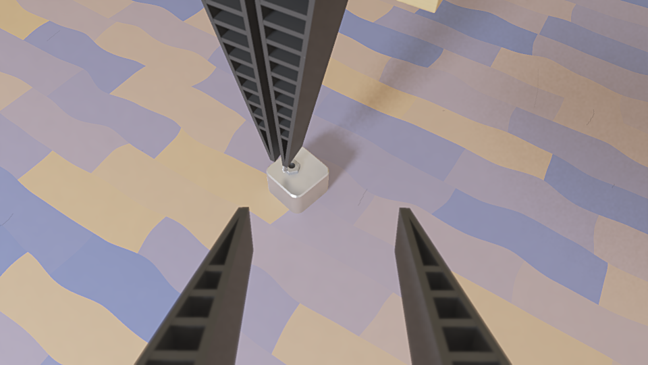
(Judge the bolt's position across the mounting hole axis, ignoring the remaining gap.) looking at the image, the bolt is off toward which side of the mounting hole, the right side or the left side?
the left side

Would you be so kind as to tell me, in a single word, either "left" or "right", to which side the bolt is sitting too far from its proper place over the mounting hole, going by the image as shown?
left

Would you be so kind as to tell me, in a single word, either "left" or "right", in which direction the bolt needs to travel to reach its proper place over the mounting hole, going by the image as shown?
right

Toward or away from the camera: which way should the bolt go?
Away from the camera

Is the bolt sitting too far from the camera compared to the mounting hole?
No

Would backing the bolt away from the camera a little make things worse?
No
